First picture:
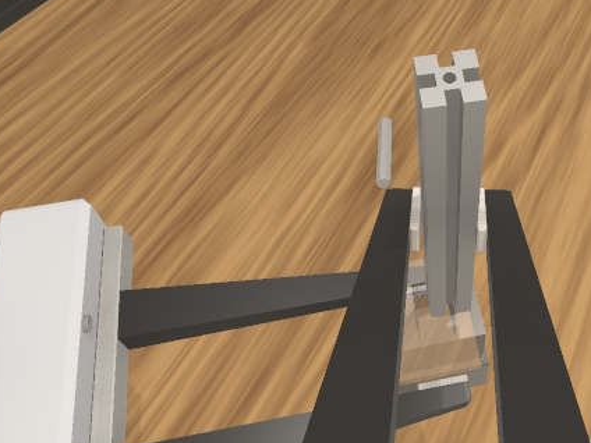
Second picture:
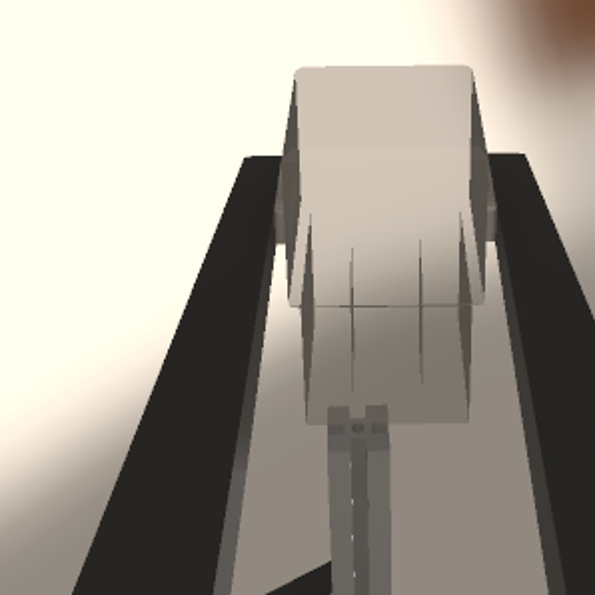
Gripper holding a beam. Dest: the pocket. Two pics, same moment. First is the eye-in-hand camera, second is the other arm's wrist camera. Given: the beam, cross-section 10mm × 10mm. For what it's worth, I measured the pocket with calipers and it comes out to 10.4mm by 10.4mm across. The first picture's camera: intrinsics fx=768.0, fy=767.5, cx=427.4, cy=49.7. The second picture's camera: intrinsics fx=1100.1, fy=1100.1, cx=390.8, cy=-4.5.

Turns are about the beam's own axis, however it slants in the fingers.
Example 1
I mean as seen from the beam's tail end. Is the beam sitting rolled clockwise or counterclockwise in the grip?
Counterclockwise

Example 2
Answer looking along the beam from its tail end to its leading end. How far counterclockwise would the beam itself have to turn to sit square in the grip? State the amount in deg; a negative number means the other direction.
-10.4

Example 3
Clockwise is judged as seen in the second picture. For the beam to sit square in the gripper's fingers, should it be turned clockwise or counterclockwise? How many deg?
10.4 degrees counterclockwise

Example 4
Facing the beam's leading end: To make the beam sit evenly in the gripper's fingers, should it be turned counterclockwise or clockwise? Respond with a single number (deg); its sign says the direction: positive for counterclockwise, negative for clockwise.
10.4
